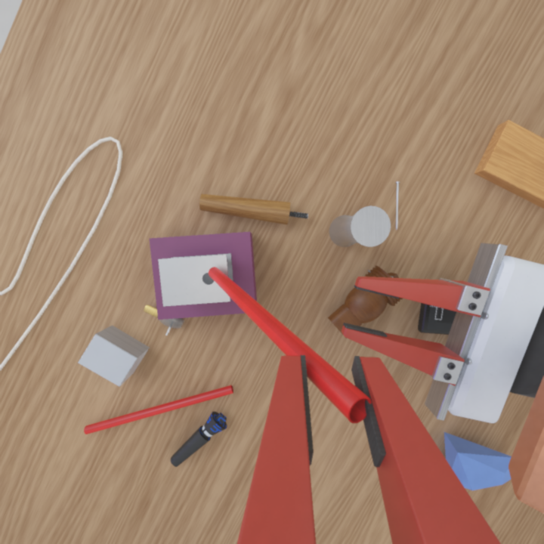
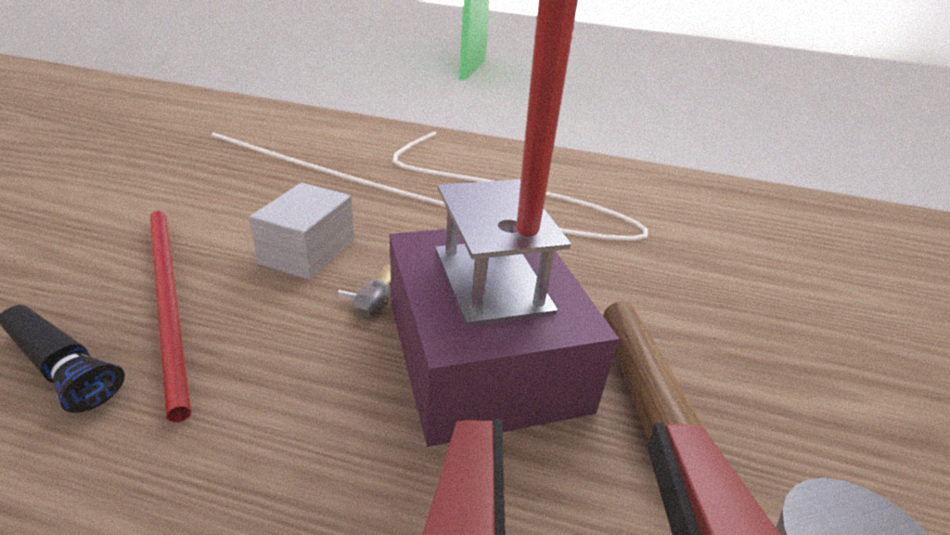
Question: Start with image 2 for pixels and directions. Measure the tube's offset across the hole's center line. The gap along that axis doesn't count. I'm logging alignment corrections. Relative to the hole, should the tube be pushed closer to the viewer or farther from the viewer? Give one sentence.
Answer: It should be pushed farther from the viewer.

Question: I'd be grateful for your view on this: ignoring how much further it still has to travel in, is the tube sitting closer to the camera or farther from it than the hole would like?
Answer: closer

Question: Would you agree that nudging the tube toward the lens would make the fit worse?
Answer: Yes

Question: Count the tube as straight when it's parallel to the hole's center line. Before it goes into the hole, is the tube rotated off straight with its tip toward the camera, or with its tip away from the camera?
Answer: It's rotated with its tip away from the camera.

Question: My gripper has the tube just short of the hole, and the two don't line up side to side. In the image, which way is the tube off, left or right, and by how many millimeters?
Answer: Right, 6.3 mm
